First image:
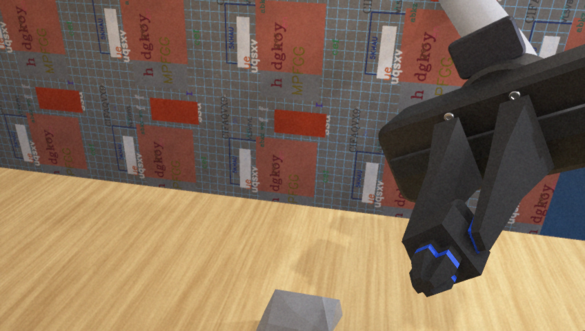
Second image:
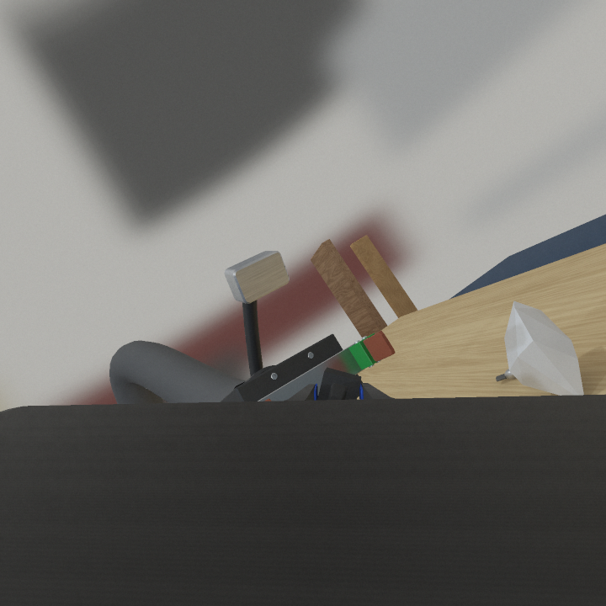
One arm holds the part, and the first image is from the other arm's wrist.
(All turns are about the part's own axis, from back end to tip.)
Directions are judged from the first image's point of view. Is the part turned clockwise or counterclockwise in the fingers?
counterclockwise
